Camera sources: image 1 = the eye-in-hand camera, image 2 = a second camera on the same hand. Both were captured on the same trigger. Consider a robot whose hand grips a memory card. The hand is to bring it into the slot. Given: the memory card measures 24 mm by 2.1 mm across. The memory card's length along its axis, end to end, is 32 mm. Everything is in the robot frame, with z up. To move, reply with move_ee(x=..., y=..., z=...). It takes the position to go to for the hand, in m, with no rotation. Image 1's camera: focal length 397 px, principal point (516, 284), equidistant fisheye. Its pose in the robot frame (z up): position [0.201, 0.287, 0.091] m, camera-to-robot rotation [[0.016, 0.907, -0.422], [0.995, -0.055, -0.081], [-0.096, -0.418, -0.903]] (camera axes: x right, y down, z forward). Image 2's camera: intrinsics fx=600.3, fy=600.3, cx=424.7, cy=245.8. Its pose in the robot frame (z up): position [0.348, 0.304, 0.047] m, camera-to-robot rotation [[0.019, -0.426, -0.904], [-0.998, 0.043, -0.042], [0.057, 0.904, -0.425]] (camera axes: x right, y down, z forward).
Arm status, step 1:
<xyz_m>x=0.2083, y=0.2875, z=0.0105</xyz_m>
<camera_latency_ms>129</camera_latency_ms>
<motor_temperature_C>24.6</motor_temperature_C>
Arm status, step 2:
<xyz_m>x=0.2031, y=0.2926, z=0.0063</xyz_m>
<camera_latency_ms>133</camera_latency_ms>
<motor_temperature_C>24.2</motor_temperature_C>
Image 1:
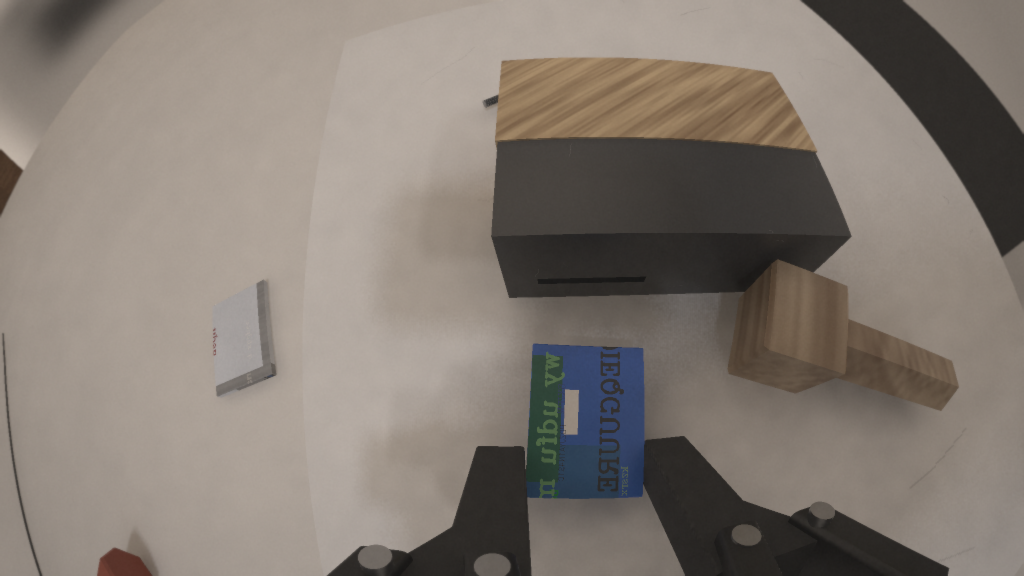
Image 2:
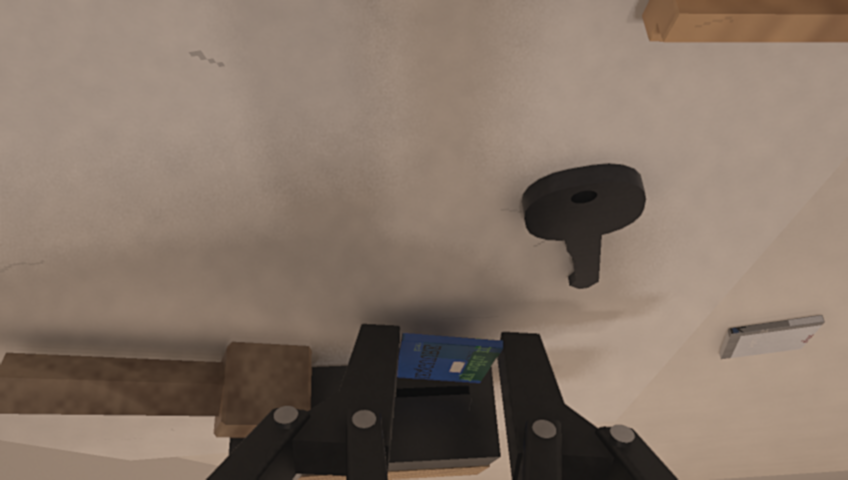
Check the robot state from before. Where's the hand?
x=0.2031, y=0.2926, z=0.0063
